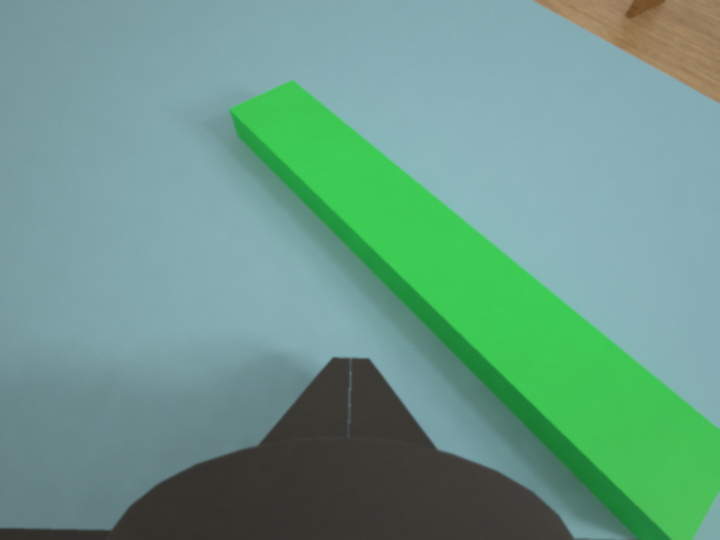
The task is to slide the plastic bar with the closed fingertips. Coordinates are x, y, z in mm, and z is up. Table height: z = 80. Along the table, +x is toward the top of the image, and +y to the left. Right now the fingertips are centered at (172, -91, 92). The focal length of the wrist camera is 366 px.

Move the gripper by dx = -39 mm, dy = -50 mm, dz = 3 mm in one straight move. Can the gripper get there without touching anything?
Yes.
